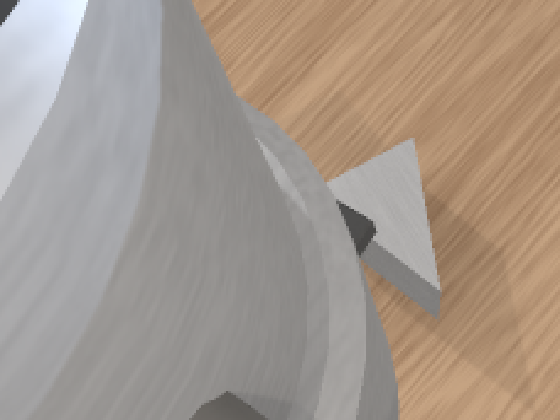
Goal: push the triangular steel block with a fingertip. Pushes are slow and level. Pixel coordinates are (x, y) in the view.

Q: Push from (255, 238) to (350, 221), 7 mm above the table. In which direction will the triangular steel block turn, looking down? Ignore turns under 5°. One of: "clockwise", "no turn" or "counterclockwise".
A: clockwise

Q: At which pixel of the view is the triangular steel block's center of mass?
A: (388, 223)

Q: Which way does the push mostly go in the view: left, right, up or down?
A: right
